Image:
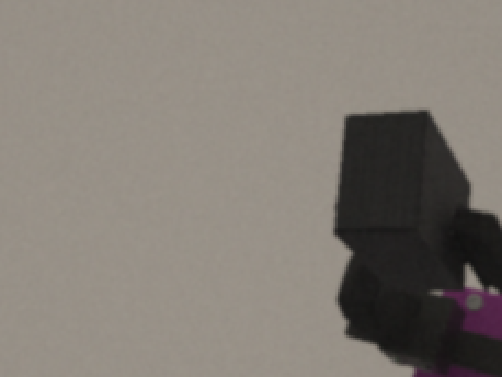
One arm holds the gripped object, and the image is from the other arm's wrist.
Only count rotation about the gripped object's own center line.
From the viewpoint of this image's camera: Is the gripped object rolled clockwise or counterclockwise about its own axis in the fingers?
Counterclockwise

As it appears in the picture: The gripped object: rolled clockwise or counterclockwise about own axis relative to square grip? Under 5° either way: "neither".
Counterclockwise

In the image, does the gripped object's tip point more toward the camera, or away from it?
Toward

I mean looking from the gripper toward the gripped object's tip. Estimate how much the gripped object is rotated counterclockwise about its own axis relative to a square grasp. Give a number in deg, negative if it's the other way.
-13

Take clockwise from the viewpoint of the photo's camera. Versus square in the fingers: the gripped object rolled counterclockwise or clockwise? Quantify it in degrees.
Counterclockwise, 13°
